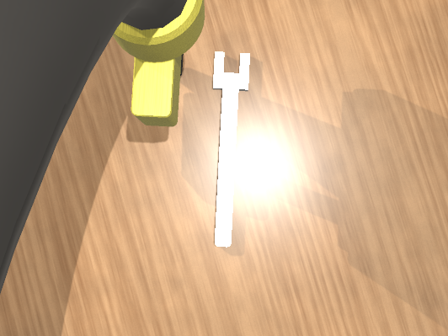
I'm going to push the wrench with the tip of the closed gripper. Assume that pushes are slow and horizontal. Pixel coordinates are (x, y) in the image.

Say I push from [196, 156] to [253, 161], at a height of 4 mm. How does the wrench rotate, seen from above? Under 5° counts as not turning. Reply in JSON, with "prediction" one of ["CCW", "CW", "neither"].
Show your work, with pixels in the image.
In the image, it goes mostly right.
The center of mass is at [228, 139].
The push's line passes below the center of mass.
Pushing right, below the center of mass, turns it counterclockwise.
Answer: {"prediction": "CCW"}
